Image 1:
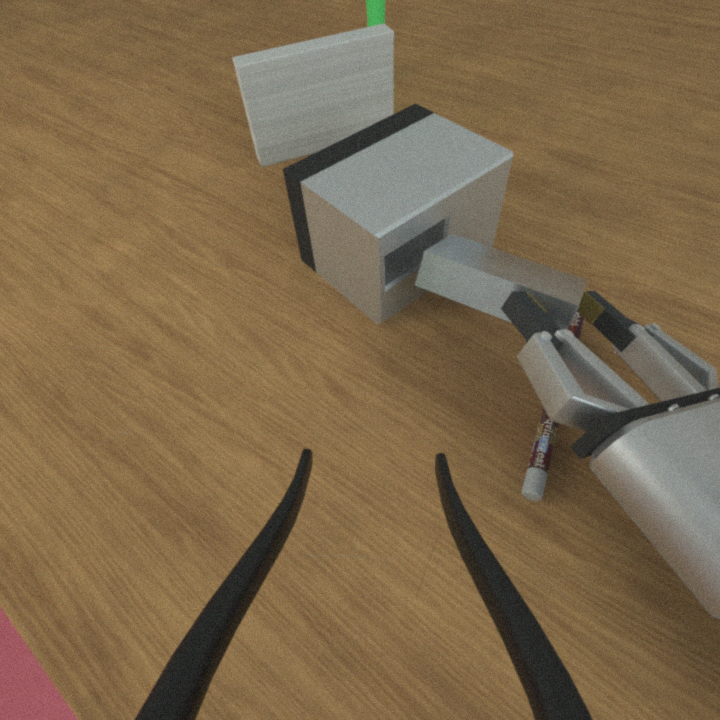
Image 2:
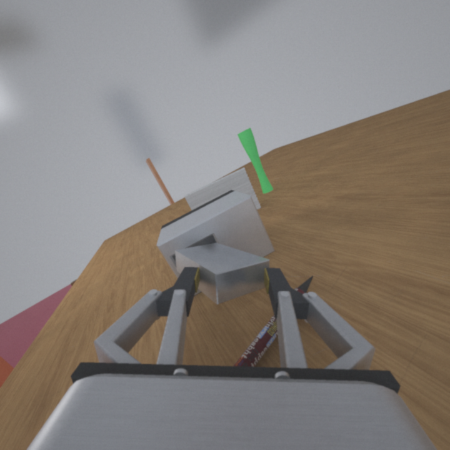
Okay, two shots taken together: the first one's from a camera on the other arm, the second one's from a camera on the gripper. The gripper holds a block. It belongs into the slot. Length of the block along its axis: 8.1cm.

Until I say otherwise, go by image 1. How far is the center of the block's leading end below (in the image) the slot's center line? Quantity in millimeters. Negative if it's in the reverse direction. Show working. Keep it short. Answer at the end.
Leading end at x=433, y=258, slot at x=417, y=253
Gap along the axis ≈ 12.6 mm
Pushed straight in, it lands at x=418, y=247
Its miss has a component of 5.5 px up in the image
Scale that way ≈ 1.74 px/mm
Offset = 5.5 / 1.74 = 3.2 mm
Final answer: -3.2
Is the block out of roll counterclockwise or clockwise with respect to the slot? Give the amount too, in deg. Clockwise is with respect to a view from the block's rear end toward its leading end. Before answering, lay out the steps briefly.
Across its leading end, its midline runs from x=429, y=273 to x=437, y=242
Matched to the slot, that would run from x=431, y=270 to x=434, y=245
So it's rolled about 25° clockwise
Final answer: clockwise, 25 degrees
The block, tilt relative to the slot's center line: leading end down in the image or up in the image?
down
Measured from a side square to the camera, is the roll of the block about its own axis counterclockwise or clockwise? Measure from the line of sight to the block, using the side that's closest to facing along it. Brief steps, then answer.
Across its leading end, its midline runs from x=429, y=273 to x=437, y=242
Square to the camera, that would run from x=427, y=273 to x=439, y=242
So it's rolled about 20° counterclockwise
Final answer: counterclockwise
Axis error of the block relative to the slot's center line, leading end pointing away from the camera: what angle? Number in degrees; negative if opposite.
-14
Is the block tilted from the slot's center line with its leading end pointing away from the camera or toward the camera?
toward
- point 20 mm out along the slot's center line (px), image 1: x=441, y=270
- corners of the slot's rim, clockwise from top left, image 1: x=386, y=257, x=447, y=219, x=444, y=250, x=387, y=287
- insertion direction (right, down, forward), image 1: [-0.64, -0.60, 0.48]
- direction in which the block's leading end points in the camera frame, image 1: [-0.86, -0.40, 0.31]
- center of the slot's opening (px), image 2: x=198, y=255
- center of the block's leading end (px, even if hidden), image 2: x=197, y=256
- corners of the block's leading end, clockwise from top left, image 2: x=175, y=250, x=215, y=243, x=216, y=260, x=177, y=269
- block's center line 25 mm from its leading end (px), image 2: x=208, y=261
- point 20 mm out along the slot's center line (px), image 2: x=199, y=262
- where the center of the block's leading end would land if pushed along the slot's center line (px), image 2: x=196, y=251
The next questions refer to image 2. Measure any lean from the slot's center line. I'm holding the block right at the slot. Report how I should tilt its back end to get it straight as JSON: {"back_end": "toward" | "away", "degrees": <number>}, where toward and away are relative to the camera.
{"back_end": "away", "degrees": 4}
